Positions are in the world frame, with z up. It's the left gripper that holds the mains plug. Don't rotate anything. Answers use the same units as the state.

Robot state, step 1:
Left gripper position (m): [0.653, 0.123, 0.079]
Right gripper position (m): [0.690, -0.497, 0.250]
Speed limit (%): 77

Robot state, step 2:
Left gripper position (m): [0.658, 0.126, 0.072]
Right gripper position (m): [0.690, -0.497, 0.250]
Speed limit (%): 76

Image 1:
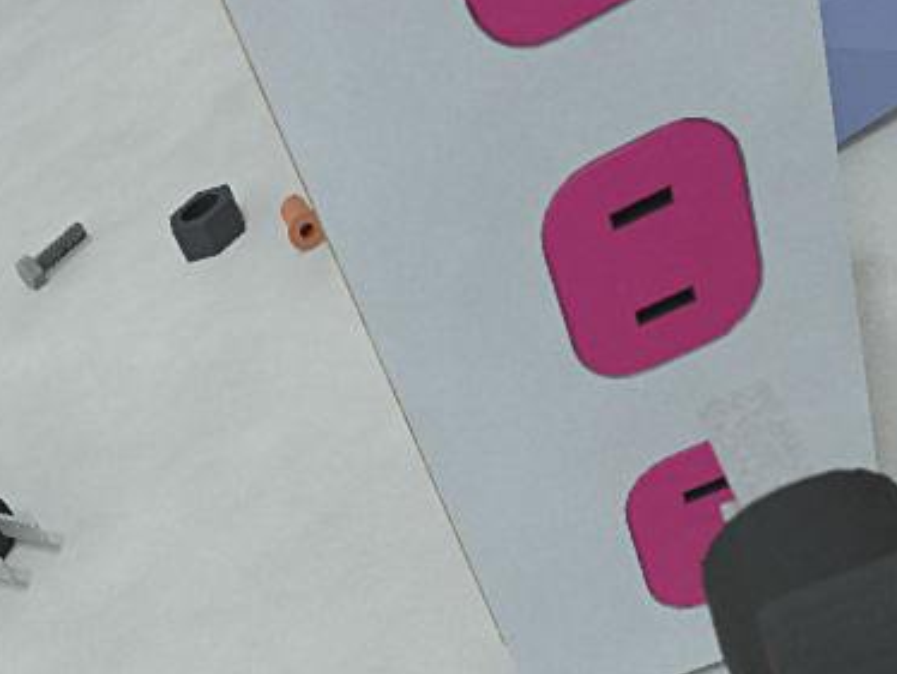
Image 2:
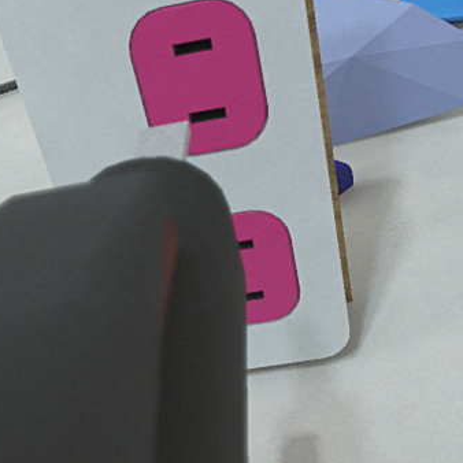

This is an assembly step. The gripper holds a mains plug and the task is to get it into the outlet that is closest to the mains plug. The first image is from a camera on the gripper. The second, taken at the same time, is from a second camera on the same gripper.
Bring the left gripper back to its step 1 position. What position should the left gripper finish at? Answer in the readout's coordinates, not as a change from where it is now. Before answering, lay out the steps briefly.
Now at [0.658, 0.126, 0.072]
Move by [-0.005, -0.003, 0.007]
x: 0.658 - 0.005 = 0.653
y: 0.126 - 0.003 = 0.123
z: 0.072 + 0.007 = 0.079
Final answer: [0.653, 0.123, 0.079]

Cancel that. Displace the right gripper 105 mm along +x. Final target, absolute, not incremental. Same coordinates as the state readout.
[0.795, -0.497, 0.250]
